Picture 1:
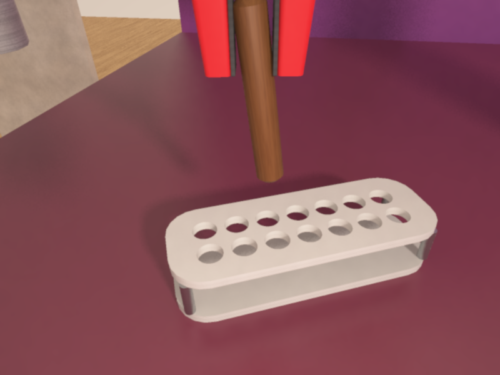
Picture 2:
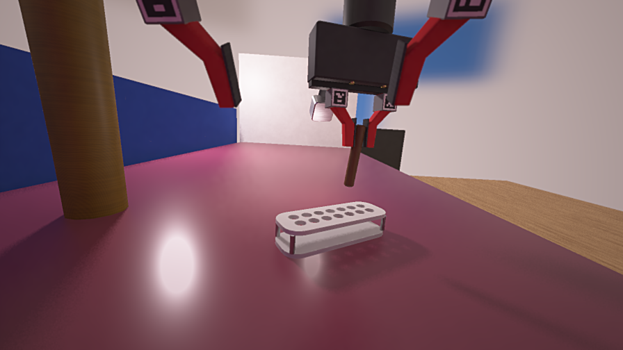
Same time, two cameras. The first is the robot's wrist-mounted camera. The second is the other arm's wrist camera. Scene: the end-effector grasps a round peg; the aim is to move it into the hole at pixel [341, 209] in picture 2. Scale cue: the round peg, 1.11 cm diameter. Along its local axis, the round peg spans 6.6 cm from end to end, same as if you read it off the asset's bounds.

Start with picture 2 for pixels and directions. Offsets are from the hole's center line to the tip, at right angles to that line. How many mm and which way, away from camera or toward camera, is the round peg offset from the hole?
4.6 mm toward the camera.

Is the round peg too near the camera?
Yes

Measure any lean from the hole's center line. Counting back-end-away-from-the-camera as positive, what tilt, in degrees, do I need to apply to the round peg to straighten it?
-3 degrees

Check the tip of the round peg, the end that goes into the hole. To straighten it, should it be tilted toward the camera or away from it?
Away from it

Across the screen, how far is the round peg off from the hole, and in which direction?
5.6 mm to the right

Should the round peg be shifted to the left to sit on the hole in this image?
Yes

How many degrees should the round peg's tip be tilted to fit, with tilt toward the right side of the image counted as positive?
6°

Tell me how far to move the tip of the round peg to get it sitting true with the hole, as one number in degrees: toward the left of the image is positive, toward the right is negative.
-6°

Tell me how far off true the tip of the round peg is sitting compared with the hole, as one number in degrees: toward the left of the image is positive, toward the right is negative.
6°
